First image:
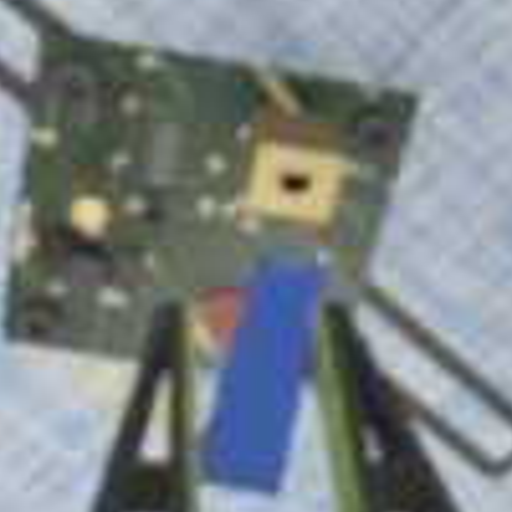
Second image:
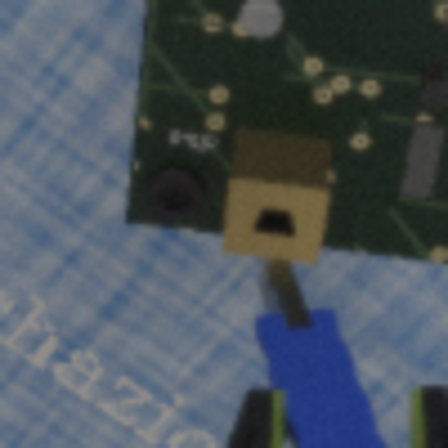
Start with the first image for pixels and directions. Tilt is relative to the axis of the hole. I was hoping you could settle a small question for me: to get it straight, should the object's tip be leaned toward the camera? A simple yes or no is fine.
Yes
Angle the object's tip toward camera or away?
toward
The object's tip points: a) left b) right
b
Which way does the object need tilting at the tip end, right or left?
Left
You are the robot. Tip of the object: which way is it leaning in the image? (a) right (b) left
a
